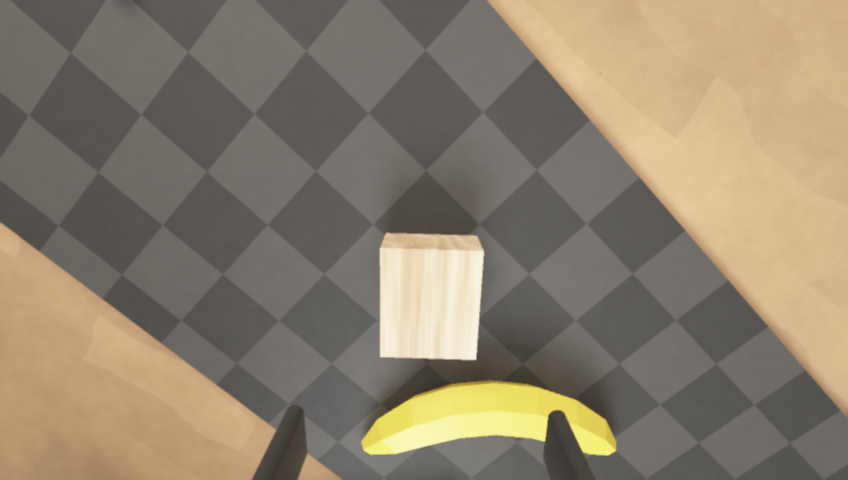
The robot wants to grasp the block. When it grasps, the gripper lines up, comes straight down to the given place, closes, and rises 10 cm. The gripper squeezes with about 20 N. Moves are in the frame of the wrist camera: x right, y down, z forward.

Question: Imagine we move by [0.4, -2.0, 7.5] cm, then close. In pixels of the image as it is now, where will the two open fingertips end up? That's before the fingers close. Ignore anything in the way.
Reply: [364, 308] and [504, 311]

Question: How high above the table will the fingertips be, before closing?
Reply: 3.1 cm

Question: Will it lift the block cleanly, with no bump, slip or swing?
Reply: No.

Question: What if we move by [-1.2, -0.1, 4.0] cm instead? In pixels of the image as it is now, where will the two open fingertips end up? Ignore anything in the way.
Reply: [306, 375] and [479, 378]
